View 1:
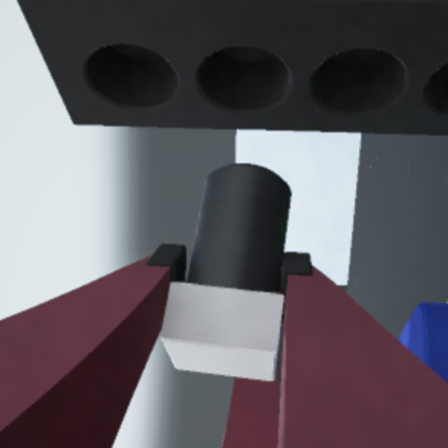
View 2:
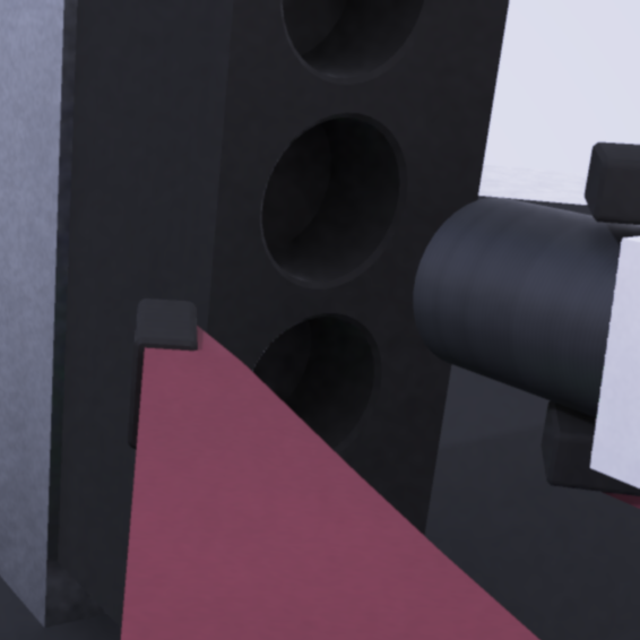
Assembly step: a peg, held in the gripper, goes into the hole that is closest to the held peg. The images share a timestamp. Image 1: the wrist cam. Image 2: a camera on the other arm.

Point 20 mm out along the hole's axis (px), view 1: (239, 145)
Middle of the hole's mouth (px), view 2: (335, 203)
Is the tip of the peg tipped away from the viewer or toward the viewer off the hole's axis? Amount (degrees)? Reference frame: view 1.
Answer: Toward, 0.5°
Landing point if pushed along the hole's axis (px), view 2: (329, 224)
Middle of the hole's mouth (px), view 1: (244, 82)
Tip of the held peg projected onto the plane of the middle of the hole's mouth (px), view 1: (255, 84)
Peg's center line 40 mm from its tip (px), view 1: (226, 331)
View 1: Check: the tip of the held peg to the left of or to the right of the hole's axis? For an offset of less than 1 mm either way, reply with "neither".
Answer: Right
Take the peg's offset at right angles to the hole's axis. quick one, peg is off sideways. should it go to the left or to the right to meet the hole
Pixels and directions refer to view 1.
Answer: to the left
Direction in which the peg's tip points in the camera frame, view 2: [-0.42, -0.30, 0.86]
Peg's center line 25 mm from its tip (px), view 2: (622, 323)
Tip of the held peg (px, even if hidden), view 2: (470, 280)
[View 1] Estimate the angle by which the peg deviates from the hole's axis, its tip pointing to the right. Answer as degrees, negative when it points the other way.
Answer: 4.5
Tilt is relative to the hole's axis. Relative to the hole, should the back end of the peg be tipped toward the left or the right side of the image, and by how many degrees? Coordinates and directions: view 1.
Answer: Toward the right side, 4.5 degrees
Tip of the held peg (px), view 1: (249, 183)
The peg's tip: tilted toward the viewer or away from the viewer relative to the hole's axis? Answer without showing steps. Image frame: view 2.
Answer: Away
